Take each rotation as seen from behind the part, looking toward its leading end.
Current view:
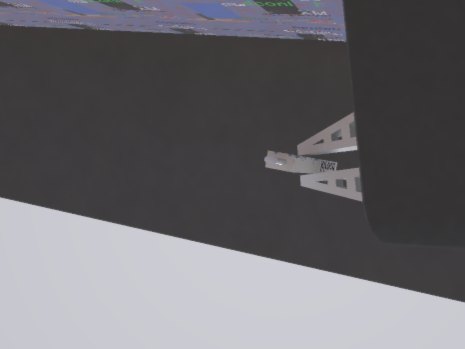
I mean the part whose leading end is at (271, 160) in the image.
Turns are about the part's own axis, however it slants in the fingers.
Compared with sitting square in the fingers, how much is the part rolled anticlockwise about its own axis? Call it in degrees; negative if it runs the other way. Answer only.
16
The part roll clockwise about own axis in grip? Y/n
no
